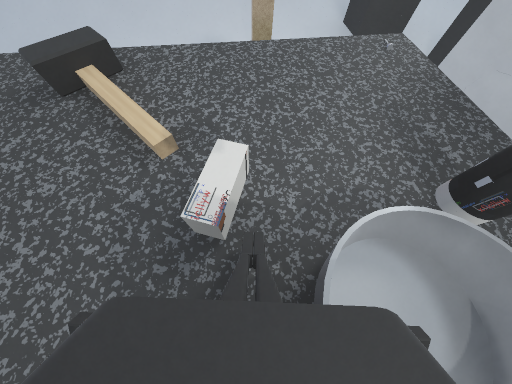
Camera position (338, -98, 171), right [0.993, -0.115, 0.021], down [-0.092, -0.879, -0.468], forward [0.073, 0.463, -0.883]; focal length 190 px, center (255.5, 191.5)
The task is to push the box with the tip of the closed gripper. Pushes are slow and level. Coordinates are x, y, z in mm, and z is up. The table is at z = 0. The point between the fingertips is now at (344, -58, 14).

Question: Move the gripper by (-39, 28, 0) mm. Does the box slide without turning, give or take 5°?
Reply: No.

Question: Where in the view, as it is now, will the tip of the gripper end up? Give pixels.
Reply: (206, 211)
